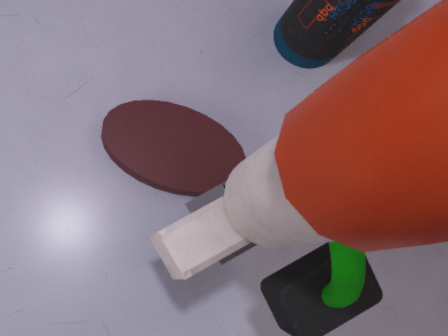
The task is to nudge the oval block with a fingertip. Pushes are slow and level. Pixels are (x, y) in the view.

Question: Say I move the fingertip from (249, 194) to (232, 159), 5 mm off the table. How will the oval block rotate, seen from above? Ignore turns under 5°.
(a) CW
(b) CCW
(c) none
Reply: b
